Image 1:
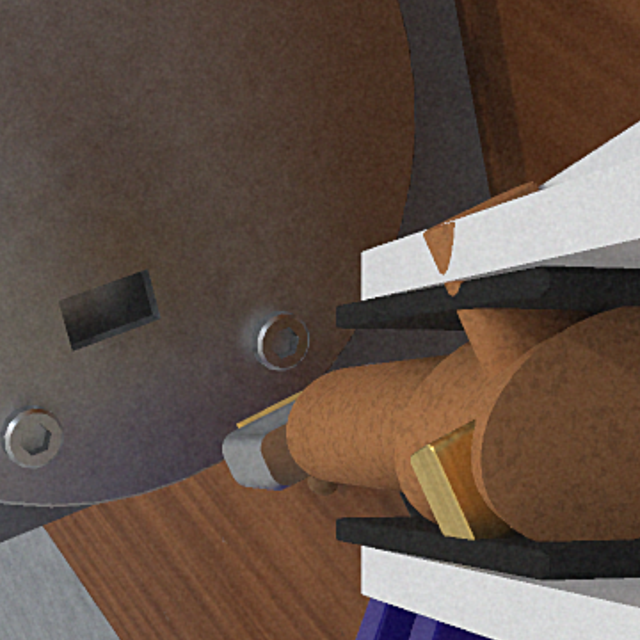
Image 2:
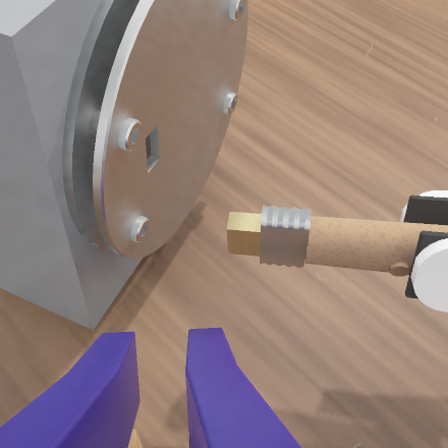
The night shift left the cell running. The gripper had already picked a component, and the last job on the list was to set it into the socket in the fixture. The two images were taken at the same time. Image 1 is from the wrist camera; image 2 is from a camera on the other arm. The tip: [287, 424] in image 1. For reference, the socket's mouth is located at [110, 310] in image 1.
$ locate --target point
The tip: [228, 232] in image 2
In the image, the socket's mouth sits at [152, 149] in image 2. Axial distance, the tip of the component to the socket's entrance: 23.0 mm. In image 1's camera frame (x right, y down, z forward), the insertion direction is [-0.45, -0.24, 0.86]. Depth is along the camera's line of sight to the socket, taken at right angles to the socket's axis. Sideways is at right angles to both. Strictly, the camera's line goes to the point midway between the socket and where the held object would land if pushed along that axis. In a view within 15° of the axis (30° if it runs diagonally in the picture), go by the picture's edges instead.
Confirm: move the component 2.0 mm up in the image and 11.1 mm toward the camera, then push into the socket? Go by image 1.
Not yet. Swing the component's rear end 8° down in the image and 15° away from the camera, pivoting on its tip. Twist it 6° clockwise, as seen from its rear end. Then make that move, and slide it straight in.
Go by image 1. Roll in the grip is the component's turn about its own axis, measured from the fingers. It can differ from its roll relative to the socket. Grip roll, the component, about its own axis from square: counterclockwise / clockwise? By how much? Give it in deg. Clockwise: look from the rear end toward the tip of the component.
counterclockwise, 26°
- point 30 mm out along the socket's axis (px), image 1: [236, 373]
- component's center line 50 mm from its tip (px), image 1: [516, 425]
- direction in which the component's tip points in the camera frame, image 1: [-0.30, 0.00, 0.95]
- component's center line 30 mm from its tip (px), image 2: [373, 245]
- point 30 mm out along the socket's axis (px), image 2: [278, 194]
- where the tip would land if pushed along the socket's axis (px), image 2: [134, 196]
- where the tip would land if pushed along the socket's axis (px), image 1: [188, 372]
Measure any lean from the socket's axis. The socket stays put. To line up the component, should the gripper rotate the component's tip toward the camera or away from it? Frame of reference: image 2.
Rotate the tip 7° away from the camera.
